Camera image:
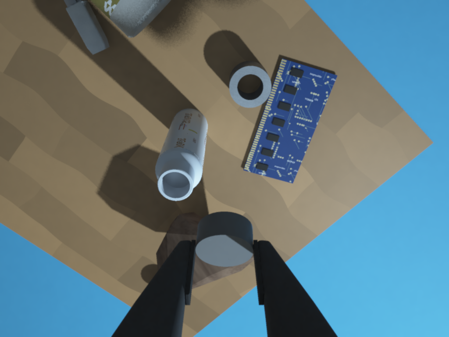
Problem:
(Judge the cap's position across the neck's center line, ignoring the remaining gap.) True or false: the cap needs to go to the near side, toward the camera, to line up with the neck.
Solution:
False
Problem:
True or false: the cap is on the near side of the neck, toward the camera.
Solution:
True
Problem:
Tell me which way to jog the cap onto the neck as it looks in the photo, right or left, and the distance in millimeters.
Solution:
Left, 28.7 millimeters
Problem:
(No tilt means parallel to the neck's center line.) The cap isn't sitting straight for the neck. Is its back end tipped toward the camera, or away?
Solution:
Away
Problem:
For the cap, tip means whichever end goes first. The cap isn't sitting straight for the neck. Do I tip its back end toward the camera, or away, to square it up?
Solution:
Toward
